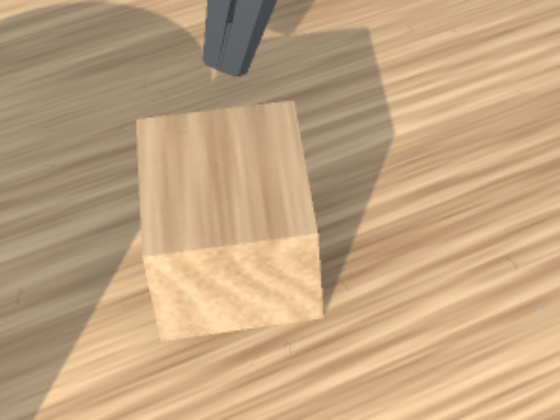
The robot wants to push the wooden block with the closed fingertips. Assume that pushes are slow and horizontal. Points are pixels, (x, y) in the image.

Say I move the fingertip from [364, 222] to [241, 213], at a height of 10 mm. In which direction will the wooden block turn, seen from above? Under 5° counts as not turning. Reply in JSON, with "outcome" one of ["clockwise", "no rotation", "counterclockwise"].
{"outcome": "counterclockwise"}
